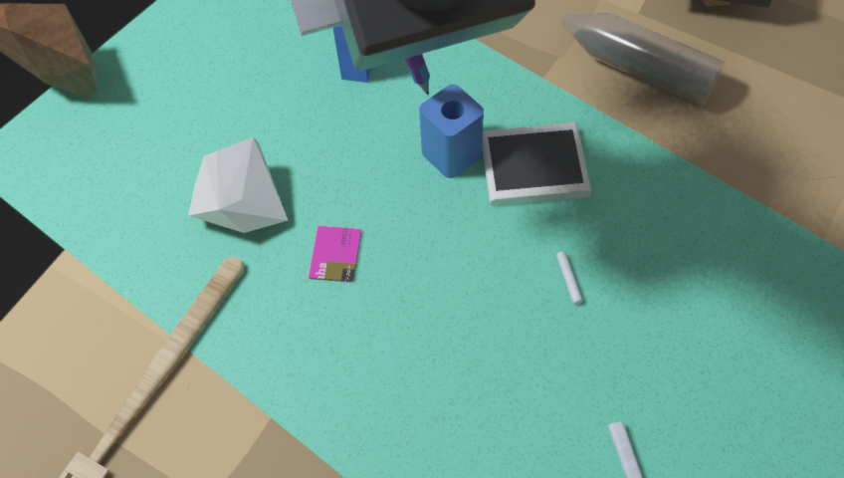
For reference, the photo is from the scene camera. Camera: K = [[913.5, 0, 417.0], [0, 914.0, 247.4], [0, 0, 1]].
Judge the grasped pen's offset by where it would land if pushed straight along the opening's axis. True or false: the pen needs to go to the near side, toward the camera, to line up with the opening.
True
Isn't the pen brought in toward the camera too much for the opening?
No
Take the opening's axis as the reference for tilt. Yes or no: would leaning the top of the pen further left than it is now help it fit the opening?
no
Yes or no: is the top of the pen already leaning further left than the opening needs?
yes
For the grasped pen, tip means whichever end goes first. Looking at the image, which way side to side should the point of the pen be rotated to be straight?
Left
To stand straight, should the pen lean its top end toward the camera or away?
away
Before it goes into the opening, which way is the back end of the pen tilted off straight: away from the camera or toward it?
The back end is tilted 3° toward the camera.
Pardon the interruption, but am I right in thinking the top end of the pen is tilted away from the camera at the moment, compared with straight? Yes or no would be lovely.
No
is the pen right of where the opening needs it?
no
